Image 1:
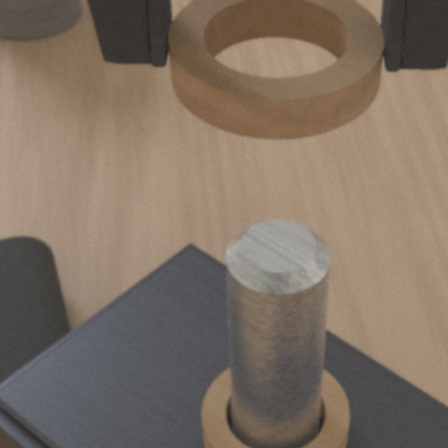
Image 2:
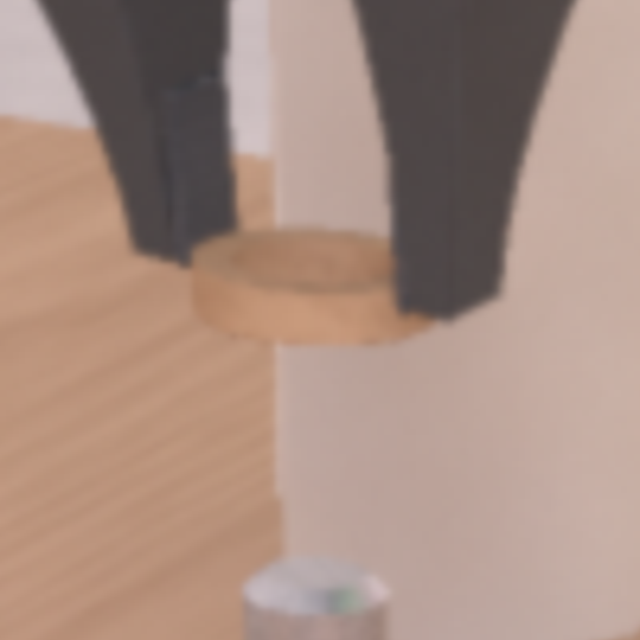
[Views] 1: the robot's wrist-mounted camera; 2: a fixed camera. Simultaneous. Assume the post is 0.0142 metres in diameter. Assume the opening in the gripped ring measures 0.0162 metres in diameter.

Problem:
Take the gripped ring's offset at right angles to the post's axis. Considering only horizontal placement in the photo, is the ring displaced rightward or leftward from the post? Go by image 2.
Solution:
It's displaced rightward.

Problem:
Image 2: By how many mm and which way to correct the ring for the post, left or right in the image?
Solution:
0.6 mm left

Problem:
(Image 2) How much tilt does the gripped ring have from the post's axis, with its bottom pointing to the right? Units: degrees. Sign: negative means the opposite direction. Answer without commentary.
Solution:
0
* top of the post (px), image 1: (278, 245)
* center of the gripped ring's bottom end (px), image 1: (276, 76)
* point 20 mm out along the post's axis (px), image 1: (280, 125)
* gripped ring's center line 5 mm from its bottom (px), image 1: (276, 38)
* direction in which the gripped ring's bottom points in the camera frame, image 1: [-0.03, 0.69, 0.72]
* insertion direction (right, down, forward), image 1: [-0.03, 0.69, 0.72]
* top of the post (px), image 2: (315, 572)
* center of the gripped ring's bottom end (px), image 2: (317, 313)
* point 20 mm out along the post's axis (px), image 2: (311, 381)
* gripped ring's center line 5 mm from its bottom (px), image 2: (316, 264)
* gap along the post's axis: 27.1 mm
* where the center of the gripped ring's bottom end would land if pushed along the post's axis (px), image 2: (321, 573)
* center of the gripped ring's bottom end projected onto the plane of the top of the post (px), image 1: (274, 246)

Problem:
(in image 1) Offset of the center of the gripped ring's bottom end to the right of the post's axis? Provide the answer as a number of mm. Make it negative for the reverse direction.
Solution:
-0.6

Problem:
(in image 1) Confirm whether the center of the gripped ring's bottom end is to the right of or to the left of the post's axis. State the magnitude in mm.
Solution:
left, 0.6 mm
